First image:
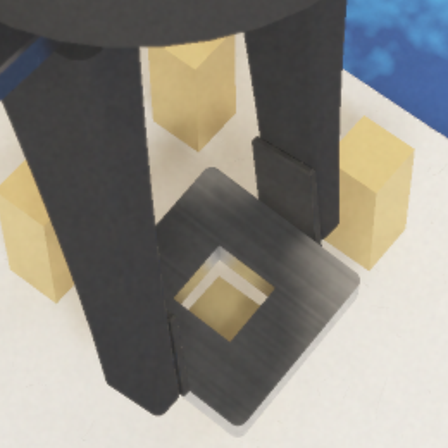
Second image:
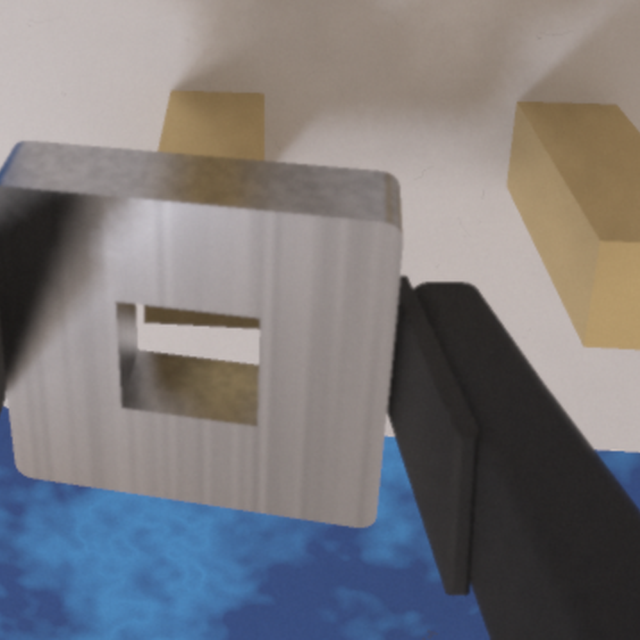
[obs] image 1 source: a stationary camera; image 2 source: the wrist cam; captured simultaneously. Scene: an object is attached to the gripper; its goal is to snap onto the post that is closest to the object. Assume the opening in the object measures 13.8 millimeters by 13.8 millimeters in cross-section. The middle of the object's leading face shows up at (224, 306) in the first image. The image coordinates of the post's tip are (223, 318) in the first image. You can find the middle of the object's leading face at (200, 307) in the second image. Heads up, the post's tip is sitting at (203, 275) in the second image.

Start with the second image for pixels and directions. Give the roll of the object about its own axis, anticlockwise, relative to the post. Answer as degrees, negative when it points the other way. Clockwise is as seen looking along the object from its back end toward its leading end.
0

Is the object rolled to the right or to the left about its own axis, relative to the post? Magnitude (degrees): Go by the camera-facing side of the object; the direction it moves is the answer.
0°

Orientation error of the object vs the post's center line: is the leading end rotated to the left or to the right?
Right

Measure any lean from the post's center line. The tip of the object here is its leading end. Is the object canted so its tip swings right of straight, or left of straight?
Right

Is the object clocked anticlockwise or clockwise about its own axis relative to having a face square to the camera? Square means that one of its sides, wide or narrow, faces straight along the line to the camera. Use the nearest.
Anticlockwise

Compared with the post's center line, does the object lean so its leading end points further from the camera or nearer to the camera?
Nearer

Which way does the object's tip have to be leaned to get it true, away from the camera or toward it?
Away
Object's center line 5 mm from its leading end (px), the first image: (224, 298)
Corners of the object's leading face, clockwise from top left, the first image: (210, 178), (361, 292), (239, 442), (85, 321)
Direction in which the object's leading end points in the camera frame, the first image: [-0.05, 0.43, 0.90]
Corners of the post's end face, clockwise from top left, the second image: (142, 220), (265, 226), (262, 329), (144, 323)
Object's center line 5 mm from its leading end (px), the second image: (192, 341)
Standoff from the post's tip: 5.3 mm
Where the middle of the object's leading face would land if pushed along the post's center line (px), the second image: (203, 277)
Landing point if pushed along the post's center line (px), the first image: (224, 318)

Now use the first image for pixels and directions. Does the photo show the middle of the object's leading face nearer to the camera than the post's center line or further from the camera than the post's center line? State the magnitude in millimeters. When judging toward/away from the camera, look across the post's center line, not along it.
Nearer, 0.2 mm
